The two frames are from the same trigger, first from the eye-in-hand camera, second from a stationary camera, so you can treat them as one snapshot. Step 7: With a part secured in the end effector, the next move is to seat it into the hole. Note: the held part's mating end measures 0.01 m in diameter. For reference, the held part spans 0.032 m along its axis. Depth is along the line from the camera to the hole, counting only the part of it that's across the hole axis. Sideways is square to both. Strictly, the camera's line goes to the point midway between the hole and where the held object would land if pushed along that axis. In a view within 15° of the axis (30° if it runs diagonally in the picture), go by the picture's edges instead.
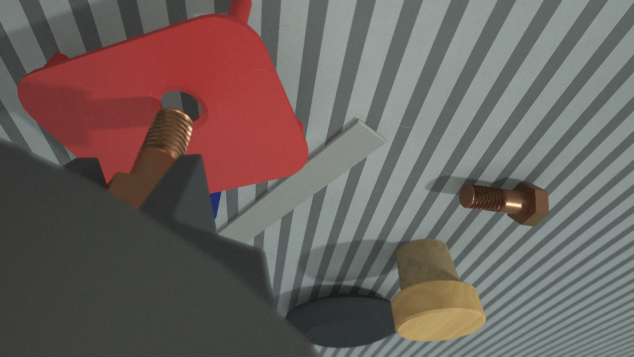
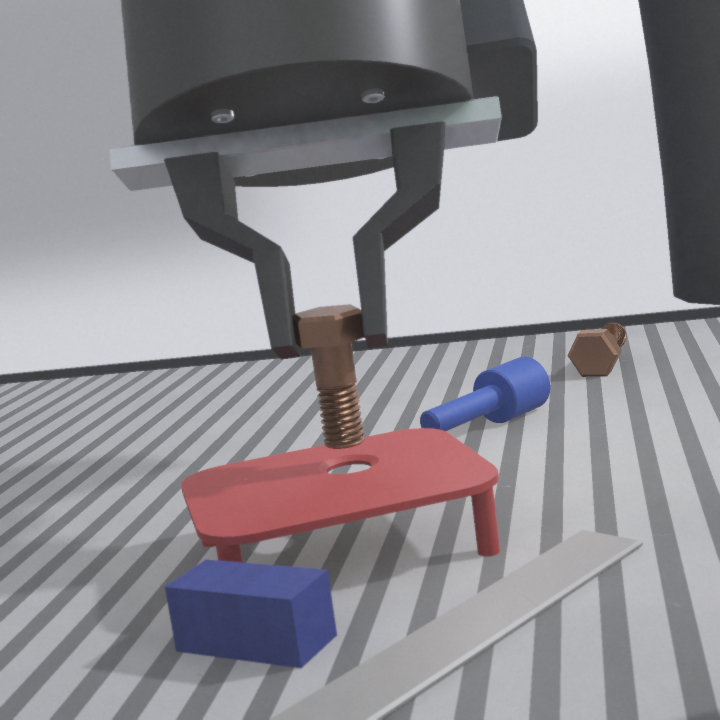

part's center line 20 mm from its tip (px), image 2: (333, 361)
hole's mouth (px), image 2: (348, 463)
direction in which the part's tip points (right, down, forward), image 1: [-0.02, -0.75, 0.67]
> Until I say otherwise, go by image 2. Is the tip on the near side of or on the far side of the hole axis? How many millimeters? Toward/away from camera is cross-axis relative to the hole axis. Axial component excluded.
0 mm
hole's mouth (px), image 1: (180, 109)
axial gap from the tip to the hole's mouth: 5 mm
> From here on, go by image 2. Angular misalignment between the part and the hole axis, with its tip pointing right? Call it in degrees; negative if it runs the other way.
0
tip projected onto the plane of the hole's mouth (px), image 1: (179, 109)
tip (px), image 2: (344, 443)
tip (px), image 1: (174, 122)
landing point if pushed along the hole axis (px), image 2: (347, 464)
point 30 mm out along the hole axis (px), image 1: (147, 196)
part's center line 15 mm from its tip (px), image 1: (158, 164)
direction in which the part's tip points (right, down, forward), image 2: [0.13, 0.97, 0.20]
